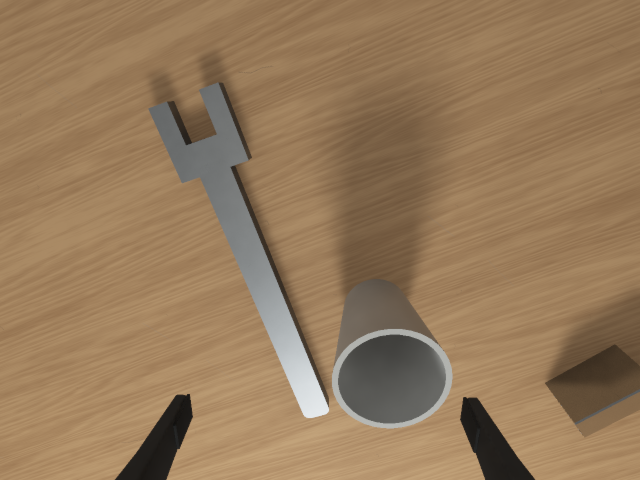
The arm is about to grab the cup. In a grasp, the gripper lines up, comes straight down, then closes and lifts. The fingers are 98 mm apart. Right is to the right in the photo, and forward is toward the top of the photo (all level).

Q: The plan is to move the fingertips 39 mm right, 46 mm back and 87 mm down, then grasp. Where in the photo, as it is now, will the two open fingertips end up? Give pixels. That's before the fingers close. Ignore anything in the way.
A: [308, 364] and [473, 365]

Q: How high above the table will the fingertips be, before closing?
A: 63 mm

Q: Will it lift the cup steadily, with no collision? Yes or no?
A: Yes
